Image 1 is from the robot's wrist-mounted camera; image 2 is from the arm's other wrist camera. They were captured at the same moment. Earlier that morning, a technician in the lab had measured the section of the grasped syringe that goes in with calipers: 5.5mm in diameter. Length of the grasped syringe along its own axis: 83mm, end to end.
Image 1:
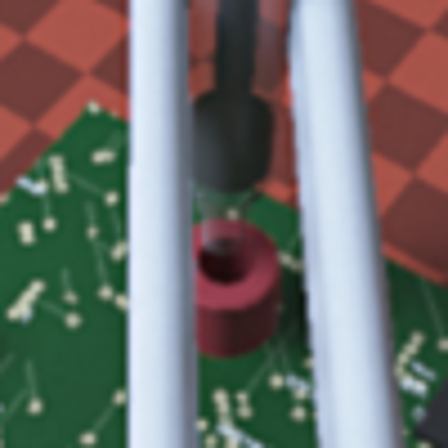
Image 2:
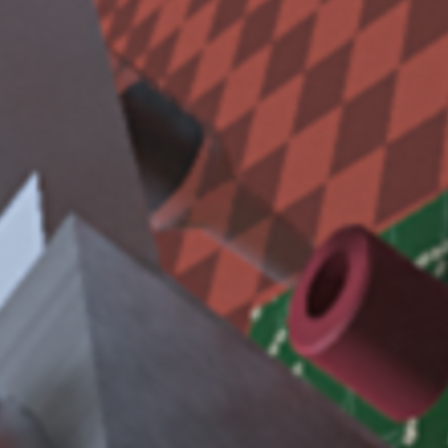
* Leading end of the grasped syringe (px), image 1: (222, 237)
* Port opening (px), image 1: (226, 261)
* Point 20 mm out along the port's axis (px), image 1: (227, 145)
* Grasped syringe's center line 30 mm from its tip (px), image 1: (235, 50)
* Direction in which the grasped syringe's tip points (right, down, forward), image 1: [0.00, 0.66, 0.75]
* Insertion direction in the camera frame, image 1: [0.04, 0.66, 0.75]
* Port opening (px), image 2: (327, 284)
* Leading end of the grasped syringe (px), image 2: (298, 263)
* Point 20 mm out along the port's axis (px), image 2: (135, 148)
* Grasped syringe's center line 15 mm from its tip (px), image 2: (159, 156)
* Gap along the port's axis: 2.4 mm
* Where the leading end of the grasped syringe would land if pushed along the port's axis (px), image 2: (321, 279)
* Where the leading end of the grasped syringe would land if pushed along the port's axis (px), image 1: (222, 250)
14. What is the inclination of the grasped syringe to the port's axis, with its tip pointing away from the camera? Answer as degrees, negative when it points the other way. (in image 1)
-0.2
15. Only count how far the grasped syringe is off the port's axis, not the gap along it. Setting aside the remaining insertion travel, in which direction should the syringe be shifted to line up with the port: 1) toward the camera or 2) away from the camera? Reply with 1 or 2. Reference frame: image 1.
1
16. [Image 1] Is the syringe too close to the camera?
No.
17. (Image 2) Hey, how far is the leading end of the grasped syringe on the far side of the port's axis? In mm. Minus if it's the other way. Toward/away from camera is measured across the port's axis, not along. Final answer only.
1.4
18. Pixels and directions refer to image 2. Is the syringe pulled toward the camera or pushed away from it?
pushed
